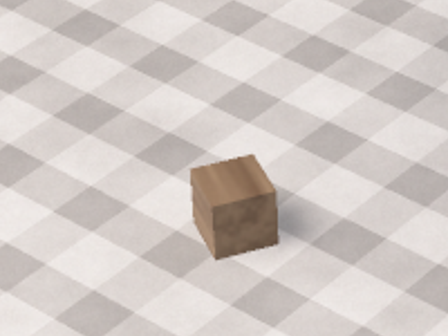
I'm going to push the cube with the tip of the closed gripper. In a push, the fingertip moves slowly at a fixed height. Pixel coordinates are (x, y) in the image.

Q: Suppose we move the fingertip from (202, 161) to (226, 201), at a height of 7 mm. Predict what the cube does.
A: It slides along with almost no turn.
